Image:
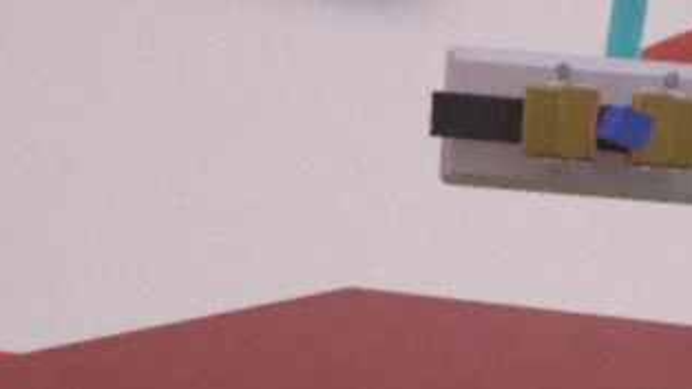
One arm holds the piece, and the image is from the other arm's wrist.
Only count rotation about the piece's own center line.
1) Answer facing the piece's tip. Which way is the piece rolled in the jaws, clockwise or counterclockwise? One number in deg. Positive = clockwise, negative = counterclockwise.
17

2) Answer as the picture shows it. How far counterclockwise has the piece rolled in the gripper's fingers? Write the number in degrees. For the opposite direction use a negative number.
-17

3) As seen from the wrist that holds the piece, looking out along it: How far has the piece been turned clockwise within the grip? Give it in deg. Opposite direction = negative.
-17
